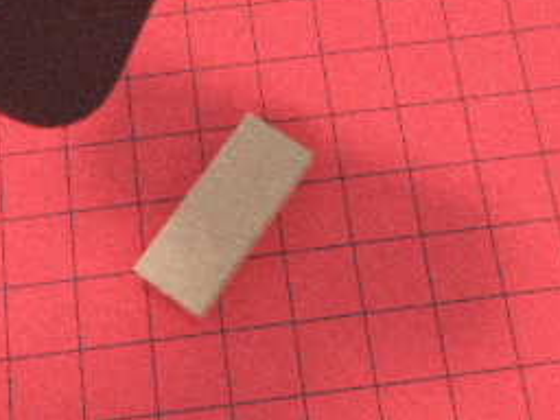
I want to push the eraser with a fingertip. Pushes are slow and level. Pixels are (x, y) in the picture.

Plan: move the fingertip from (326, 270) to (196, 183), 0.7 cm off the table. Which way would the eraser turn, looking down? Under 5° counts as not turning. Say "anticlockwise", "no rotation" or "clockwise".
anticlockwise
